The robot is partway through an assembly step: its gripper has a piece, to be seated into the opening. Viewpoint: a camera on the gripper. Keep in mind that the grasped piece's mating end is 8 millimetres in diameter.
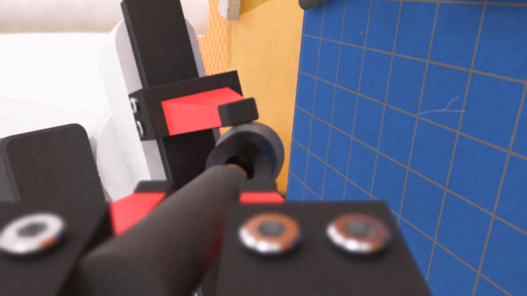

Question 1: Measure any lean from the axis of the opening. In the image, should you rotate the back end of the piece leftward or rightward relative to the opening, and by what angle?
Leftward, 3°
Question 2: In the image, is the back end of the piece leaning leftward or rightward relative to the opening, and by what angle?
Rightward, 3°
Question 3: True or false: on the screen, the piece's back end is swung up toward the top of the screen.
True
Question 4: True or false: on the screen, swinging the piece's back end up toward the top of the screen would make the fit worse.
True
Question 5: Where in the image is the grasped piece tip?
(231, 180)
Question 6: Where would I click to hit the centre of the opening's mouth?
(238, 171)
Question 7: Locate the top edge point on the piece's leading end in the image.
(231, 164)
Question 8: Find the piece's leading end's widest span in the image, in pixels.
33
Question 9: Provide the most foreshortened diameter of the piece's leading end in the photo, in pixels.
32
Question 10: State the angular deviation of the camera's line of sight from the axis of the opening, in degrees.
17
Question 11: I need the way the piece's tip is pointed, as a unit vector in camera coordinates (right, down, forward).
[0.08, -0.10, 0.99]
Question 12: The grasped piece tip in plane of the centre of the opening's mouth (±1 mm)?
No
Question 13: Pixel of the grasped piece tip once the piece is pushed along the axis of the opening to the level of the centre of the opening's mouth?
(238, 171)
